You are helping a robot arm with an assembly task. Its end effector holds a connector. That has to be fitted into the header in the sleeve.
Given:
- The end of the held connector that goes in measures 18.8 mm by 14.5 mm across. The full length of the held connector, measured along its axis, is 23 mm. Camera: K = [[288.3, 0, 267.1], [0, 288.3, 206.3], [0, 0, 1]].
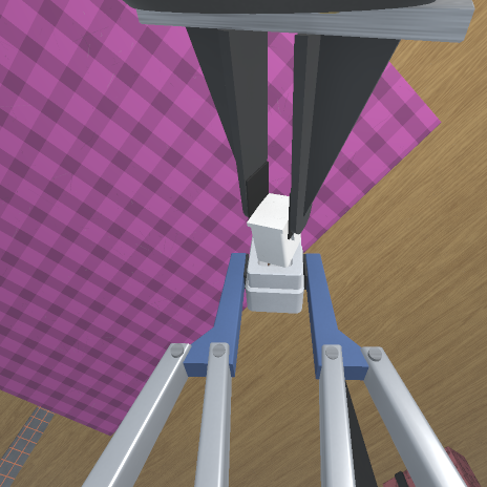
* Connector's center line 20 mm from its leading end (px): (275, 215)
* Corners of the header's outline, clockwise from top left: (261, 234), (292, 235), (292, 267), (257, 265)
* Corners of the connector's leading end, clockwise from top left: (273, 232), (301, 238), (287, 268), (256, 260)
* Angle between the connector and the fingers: 6 deg
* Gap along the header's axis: 3.1 mm
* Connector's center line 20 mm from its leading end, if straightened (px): (280, 215)
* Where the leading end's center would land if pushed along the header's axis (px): (279, 253)
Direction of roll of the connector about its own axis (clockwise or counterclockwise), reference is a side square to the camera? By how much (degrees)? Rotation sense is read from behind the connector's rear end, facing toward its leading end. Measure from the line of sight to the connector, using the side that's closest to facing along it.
Clockwise, 28 deg
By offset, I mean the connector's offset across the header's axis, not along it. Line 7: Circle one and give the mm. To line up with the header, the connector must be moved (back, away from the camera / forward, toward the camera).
Back, away from the camera, 2.5 mm
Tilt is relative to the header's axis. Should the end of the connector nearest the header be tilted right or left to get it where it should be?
left
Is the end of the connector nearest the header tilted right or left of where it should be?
right
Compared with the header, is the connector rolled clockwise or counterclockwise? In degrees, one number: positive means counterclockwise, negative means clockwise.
-20
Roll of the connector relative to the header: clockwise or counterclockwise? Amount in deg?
Clockwise, 20 deg
